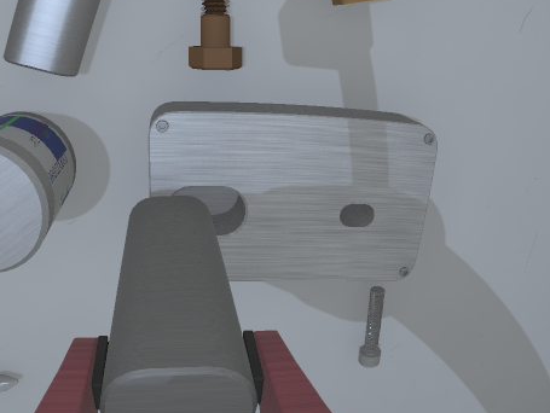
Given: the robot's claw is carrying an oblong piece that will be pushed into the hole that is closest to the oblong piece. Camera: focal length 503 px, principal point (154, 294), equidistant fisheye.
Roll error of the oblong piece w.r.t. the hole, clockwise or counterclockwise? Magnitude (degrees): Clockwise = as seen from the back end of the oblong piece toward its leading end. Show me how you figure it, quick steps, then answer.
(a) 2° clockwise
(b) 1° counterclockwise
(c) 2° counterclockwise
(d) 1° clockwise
Across its leading end, its midline runs from (132, 222) to (207, 219)
Matched to the hole, that would run from (132, 221) to (207, 220)
So it's rolled about 2° counterclockwise
So: c
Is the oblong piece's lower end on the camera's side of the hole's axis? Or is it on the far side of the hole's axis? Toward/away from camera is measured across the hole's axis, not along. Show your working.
Leading end at (170, 220), hole at (206, 212)
Gap along the axis ≈ 9.3 mm
Pushed straight in, it lands at (169, 212)
Its miss has a component of 4.4 px towards the camera
Scale that way ≈ 2.3 px/mm
Offset = 4.4 / 2.3 = 1.9 mm
So: camera's side
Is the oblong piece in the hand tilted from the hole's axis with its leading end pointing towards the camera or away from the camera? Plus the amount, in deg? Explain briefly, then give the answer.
If it were straight, the oblong piece would be seen about 22° from end-on
It's seen about 20° from end-on
Its back end leans 22 - 20 = 2° towards the camera, so its leading end points away from the camera
So: away, 2°
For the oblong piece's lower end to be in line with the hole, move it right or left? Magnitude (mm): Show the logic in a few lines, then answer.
Leading end at (170, 220), hole at (206, 212)
Gap along the axis ≈ 9.3 mm
Pushed straight in, it lands at (169, 212)
Its miss has a component of 36.3 px left
Scale that way ≈ 2.48 px/mm
Offset = 36.3 / 2.48 = 14.6 mm
So: right, 14.6 mm
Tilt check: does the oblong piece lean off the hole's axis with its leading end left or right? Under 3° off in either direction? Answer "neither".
neither
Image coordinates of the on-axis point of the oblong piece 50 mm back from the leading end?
(173, 279)
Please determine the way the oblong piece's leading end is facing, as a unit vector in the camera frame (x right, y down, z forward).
[0.01, -0.48, 0.88]
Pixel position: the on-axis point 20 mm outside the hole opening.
(210, 232)
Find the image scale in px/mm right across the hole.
2.5
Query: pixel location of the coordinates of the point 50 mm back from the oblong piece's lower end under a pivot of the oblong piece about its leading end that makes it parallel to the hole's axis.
(171, 283)
